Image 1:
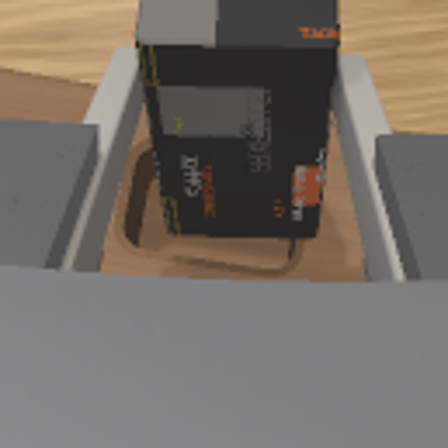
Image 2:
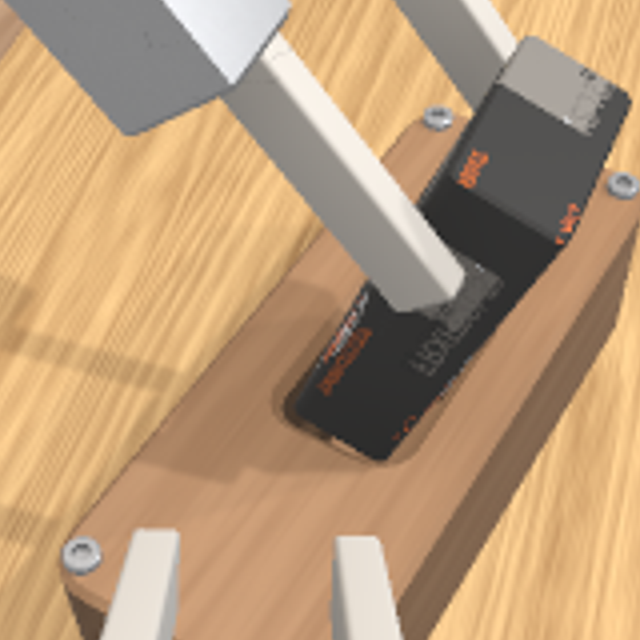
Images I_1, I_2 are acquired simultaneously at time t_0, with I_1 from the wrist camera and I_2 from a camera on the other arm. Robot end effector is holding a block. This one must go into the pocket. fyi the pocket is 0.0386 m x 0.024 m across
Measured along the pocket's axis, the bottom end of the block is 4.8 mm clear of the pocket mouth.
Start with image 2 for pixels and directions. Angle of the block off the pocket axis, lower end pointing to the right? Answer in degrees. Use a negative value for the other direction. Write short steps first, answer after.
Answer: Lower end at (373, 370)
50 mm back along its center line: (500, 196)
If it were straight, that would be at (376, 149)
The difference has a component of 124.5 px to the right
At about 7.15 px/mm, that's 124.5 / 7.15 = 17.4 mm
Its upper end leans asin(17.4 / 50) = 20° that way, so its lower end points to the left
Answer: -20
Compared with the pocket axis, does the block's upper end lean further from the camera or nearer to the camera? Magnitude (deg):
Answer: 7 degrees nearer
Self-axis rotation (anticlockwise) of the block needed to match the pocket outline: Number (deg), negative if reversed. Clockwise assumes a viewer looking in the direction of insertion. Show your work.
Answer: Across its lower end, its midline runs from (331, 345) to (415, 395)
Matched to the pocket, that would run from (334, 341) to (412, 399)
So it's rolled about 7° anticlockwise
Answer: -7
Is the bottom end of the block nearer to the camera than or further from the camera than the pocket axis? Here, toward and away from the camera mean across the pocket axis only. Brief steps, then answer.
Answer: Lower end at (373, 370), pocket at (386, 360)
Gap along the axis ≈ 4.8 mm
Pushed straight in, it lands at (373, 388)
Its miss has a component of 28.3 px nearer to the camera
Scale that way ≈ 4.47 px/mm
Offset = 28.3 / 4.47 = 6.3 mm
Answer: nearer
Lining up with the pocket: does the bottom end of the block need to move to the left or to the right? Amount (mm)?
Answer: 2.3 mm right
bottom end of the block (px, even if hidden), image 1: (243, 204)
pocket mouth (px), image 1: (212, 206)
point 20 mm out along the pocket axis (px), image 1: (209, 192)
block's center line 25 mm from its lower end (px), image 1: (241, 140)
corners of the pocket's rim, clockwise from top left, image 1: (138, 142), (305, 168), (291, 271), (118, 243)
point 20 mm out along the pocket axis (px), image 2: (389, 283)
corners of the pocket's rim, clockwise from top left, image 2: (381, 266), (496, 314), (393, 466), (270, 408)
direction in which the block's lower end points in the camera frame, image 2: [-0.32, 0.49, 0.81]
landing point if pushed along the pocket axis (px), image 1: (243, 207)
